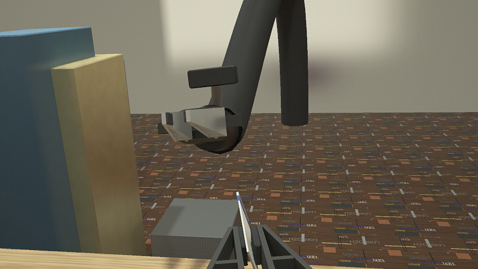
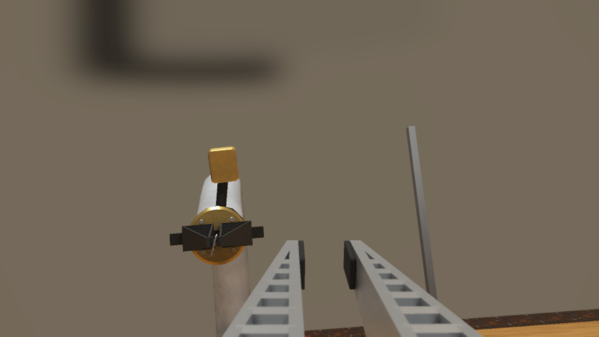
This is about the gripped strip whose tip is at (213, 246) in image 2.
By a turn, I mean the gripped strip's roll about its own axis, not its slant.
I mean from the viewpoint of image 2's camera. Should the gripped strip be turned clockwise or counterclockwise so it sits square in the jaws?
Counterclockwise
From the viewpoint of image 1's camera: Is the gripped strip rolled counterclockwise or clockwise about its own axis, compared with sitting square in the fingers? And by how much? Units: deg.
16° counterclockwise
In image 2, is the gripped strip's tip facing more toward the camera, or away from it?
Toward
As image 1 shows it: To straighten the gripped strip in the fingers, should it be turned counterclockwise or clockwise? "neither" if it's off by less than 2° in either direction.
Clockwise
